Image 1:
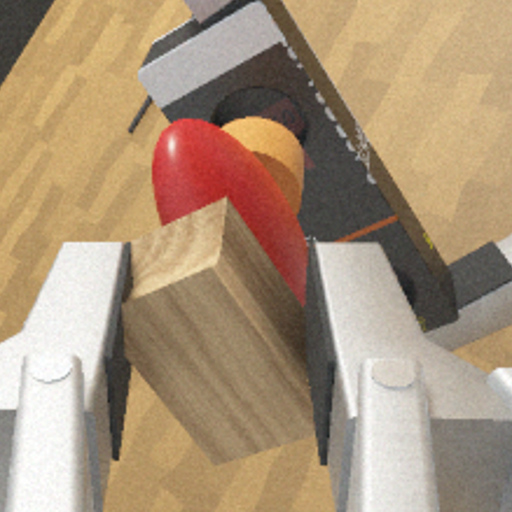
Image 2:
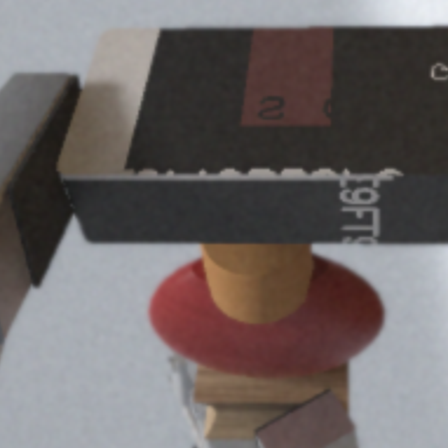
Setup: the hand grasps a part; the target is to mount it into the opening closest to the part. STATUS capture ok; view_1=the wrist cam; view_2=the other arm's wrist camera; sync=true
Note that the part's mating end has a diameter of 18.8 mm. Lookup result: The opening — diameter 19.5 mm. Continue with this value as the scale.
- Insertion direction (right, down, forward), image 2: [-0.04, -0.74, -0.67]
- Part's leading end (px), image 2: (254, 229)
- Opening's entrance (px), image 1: (258, 132)
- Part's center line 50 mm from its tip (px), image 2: (275, 373)

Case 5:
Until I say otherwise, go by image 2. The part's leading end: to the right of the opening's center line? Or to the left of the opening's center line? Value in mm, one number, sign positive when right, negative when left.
-1.4
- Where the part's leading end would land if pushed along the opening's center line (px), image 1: (261, 125)
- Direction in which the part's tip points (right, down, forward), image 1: [0.20, -0.53, 0.83]
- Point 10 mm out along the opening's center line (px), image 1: (254, 155)

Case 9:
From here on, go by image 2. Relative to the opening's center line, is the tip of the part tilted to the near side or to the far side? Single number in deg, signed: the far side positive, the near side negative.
0

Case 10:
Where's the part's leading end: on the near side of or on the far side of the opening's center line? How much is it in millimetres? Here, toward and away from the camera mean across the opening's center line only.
Near side, 1.0 mm

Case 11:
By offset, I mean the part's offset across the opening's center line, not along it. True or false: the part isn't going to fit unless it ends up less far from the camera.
False
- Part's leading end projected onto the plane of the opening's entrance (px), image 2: (245, 172)
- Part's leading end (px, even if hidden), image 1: (255, 159)
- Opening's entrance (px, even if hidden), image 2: (254, 166)
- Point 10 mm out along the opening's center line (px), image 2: (259, 205)

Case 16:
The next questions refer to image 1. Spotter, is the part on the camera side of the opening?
Yes

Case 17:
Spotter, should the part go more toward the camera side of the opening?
No
